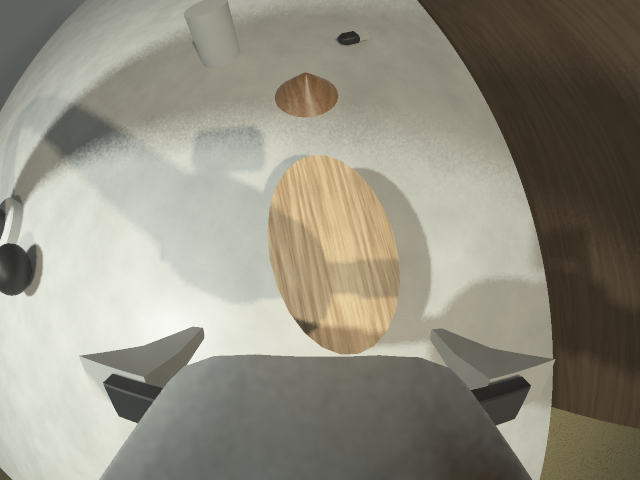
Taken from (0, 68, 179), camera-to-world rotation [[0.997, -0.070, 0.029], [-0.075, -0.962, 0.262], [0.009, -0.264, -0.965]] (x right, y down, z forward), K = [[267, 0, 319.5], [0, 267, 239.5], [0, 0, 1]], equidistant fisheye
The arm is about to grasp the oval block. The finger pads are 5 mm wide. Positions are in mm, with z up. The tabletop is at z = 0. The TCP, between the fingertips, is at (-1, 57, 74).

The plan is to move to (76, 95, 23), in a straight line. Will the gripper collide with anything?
Yes.

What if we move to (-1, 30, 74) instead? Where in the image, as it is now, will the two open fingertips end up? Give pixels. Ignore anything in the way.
(209, 395) and (433, 395)

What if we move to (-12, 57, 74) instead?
(180, 333) and (404, 339)

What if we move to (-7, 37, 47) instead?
(217, 366) and (400, 369)

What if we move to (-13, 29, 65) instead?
(193, 390) and (401, 397)
